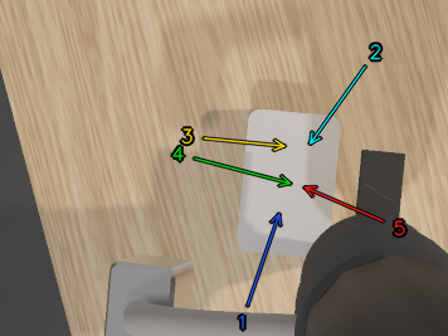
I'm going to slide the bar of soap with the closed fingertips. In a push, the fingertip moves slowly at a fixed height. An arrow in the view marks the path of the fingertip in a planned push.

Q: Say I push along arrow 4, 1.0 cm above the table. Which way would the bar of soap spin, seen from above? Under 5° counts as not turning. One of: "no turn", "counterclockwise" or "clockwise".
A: no turn
